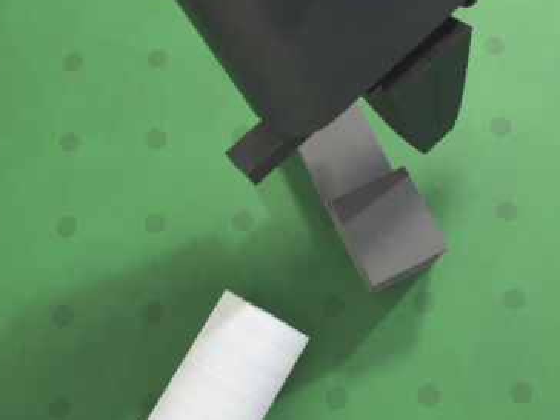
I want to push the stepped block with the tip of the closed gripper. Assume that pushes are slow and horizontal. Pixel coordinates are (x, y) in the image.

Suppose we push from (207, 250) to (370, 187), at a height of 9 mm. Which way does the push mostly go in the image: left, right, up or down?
right

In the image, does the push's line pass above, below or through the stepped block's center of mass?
Above it

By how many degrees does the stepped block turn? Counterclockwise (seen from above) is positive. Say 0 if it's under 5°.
-37
